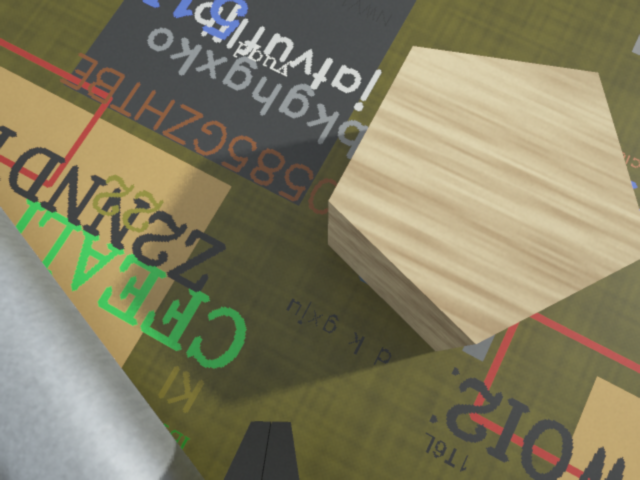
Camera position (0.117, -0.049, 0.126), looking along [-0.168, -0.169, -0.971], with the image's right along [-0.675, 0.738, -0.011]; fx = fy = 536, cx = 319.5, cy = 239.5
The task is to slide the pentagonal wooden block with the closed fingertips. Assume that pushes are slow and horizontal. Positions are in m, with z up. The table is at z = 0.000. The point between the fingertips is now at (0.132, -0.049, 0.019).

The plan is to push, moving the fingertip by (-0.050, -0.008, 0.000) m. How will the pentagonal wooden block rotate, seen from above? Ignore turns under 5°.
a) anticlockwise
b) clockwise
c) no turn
b

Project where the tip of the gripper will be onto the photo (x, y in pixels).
(411, 215)
